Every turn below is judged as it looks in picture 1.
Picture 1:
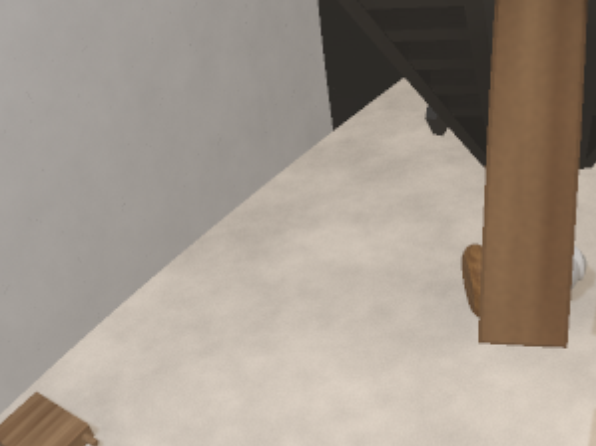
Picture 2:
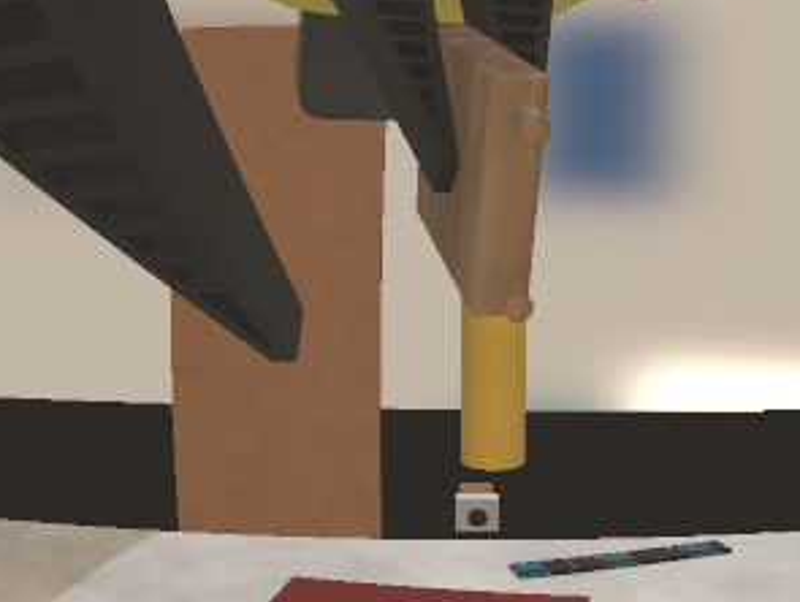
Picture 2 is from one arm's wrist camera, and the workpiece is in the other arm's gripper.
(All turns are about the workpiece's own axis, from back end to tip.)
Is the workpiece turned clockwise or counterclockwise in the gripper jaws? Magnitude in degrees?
4° clockwise
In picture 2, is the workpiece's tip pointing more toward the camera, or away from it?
toward
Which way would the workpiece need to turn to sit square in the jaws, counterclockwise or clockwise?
counterclockwise
